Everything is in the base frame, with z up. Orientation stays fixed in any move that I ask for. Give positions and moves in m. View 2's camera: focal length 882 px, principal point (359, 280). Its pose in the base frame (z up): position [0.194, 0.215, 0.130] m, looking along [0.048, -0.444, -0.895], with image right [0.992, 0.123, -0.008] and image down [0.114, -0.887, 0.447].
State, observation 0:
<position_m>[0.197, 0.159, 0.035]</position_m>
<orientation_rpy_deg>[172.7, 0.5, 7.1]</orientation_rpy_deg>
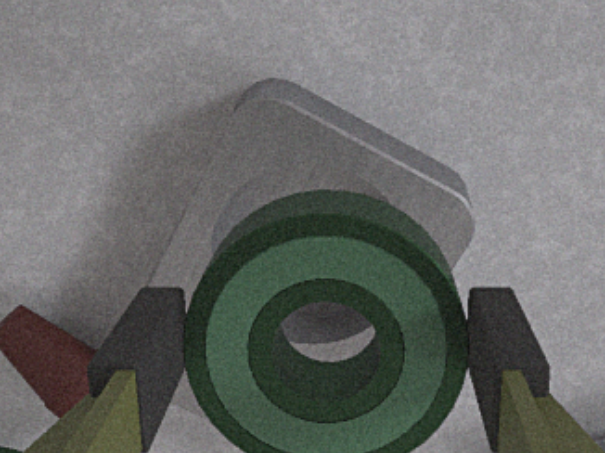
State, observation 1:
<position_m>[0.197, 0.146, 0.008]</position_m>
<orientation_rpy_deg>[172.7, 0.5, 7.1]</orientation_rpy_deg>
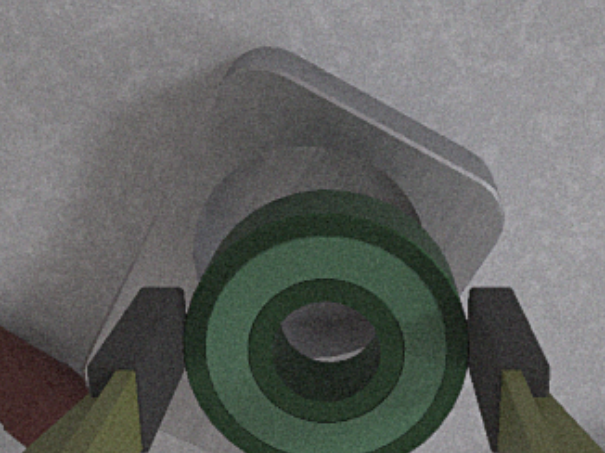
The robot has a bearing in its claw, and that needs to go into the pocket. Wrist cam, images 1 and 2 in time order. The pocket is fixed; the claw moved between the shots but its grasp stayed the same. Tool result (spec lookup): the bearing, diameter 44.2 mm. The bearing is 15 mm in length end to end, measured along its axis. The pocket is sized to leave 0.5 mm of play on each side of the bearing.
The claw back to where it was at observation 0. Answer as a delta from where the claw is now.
[0.000, 0.013, 0.027]

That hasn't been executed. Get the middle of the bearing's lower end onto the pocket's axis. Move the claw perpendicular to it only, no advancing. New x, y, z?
[0.192, 0.146, 0.008]

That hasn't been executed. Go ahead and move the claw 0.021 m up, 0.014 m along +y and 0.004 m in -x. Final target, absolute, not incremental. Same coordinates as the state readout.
[0.193, 0.160, 0.029]
